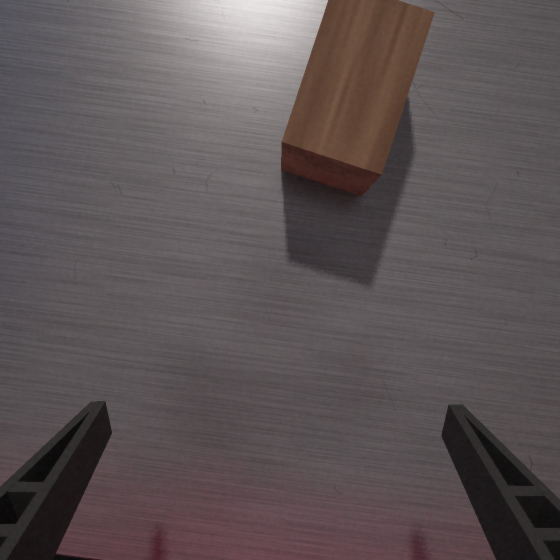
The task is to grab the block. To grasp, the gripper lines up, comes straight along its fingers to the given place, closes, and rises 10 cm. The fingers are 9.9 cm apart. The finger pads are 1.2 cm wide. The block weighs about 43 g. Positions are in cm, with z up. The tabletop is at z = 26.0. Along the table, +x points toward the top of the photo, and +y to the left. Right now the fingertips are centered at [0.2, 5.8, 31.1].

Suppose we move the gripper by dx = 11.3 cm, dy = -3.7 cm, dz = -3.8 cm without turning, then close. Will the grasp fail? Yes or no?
No

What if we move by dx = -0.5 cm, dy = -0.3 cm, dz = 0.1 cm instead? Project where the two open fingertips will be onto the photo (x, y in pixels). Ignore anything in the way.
[119, 436] and [457, 439]

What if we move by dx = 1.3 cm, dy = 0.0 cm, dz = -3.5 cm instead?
[147, 354] and [406, 356]

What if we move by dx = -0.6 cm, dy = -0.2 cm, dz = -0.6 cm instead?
[122, 429] and [441, 431]

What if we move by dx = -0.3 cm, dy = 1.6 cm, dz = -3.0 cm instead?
[98, 399] and [367, 402]
